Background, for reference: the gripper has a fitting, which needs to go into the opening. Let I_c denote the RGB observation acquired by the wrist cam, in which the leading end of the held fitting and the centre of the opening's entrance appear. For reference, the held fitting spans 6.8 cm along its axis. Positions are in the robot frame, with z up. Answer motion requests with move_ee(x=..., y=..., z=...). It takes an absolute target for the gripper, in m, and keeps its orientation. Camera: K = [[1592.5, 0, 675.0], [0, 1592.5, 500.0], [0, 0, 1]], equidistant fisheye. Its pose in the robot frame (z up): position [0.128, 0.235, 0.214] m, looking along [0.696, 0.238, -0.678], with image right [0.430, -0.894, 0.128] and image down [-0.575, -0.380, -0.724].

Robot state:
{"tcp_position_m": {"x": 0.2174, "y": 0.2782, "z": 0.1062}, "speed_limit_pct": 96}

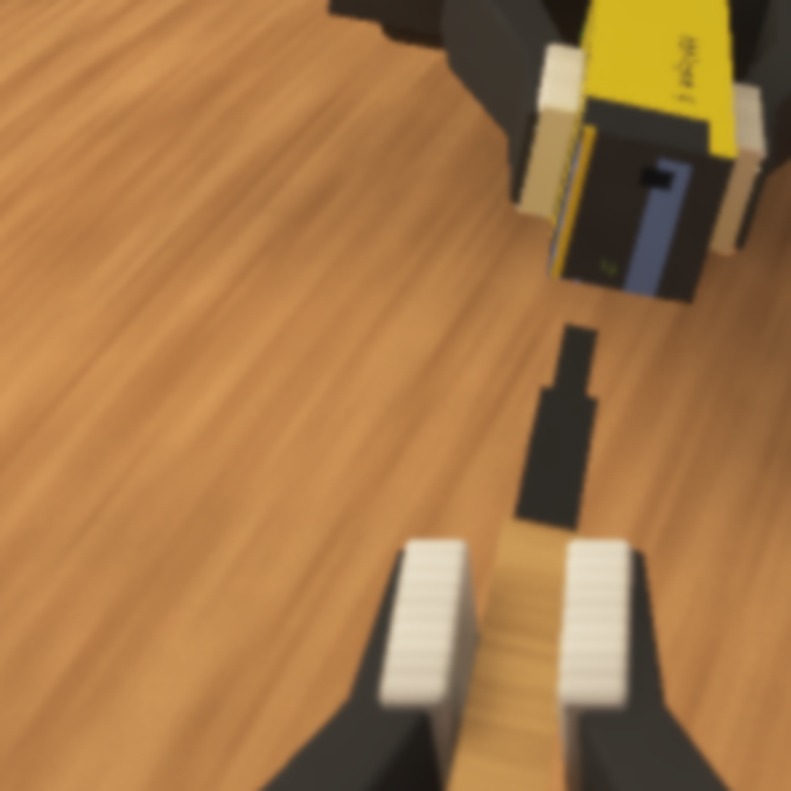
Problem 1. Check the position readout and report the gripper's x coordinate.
0.2174

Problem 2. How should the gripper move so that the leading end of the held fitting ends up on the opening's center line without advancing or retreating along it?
move_ee(x=0.2209, y=0.2711, z=0.1094)
